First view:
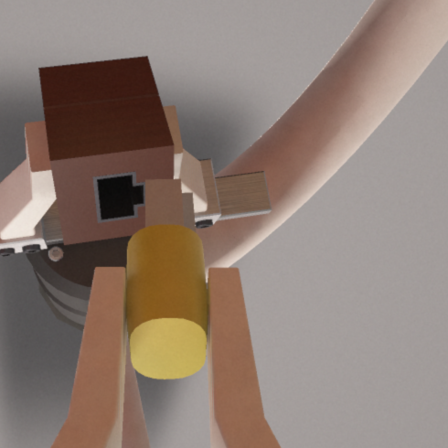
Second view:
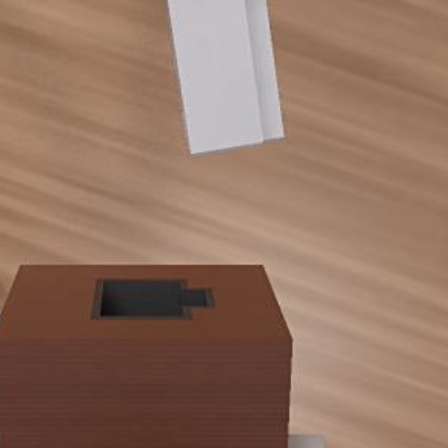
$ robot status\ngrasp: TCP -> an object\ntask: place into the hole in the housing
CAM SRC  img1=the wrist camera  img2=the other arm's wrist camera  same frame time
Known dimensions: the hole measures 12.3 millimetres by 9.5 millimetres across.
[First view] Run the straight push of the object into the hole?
No. Swing the object's rear end 8.5° right and 7.7° away from the camera, pivoting on its leading end. Shift the object 9.0 mm left and 8.4 mm away from the camera. Then push it straight in.
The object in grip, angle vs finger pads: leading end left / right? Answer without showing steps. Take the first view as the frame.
Left
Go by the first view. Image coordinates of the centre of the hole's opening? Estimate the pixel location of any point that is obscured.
[116, 197]
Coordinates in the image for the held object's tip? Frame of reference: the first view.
[163, 202]
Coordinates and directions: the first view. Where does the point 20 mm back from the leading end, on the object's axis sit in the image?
[166, 278]
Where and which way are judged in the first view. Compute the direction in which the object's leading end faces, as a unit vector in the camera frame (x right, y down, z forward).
[-0.03, -0.68, 0.73]
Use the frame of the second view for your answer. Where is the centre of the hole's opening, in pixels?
[141, 298]
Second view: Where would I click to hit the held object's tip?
[224, 148]
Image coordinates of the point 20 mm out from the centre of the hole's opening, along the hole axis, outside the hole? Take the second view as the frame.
[141, 70]
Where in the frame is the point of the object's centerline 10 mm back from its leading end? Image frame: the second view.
[208, 39]
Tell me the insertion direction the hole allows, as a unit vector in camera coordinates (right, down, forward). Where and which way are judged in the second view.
[0.00, 0.93, 0.36]
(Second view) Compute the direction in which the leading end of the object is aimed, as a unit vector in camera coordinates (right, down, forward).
[0.16, 0.96, 0.25]
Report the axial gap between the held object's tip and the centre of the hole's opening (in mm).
12.1
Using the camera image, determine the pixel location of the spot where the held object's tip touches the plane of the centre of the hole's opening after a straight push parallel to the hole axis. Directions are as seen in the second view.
[220, 272]
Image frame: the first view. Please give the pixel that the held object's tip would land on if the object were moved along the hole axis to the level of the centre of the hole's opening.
[152, 159]
